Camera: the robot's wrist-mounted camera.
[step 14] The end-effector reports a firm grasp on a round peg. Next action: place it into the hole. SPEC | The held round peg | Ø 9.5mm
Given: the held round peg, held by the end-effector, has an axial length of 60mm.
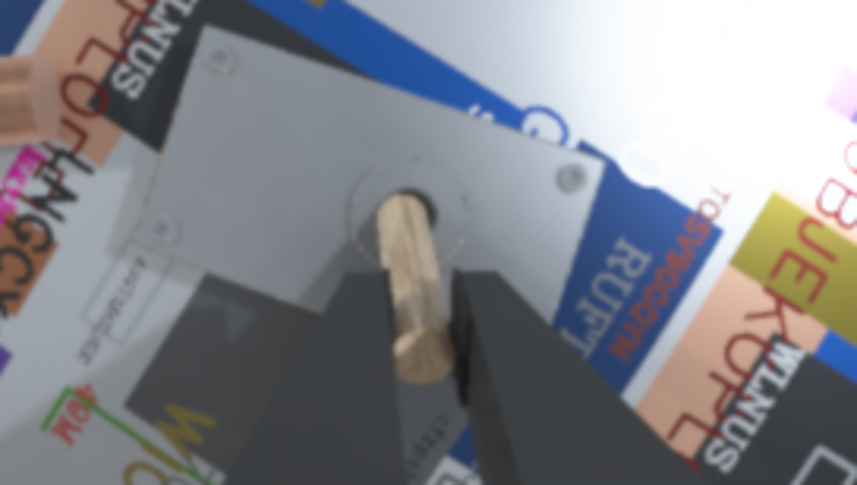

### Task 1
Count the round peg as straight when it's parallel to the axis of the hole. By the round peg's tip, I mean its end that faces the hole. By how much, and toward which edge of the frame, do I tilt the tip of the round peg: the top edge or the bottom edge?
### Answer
17.9° toward the bottom edge

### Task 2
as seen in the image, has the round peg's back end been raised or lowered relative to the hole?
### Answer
it's been lowered.

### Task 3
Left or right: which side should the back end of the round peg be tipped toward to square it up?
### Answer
Left

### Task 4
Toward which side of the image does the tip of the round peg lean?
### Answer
Left
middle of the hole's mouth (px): [408, 216]
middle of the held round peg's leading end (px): [401, 217]
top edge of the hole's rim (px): [408, 192]
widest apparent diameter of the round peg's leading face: 48 px
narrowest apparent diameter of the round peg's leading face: 45 px
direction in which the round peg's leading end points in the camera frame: [0.00, -0.25, 0.97]
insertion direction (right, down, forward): [0.10, 0.06, 0.99]
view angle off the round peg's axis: 20.8 degrees

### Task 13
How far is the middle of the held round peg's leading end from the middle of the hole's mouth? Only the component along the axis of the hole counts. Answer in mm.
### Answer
Hard to tell from nearly end-on: probably 0 to 16 mm. A look from the side would settle it.
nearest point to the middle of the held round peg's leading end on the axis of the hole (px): [408, 217]
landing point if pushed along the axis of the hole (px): [402, 217]
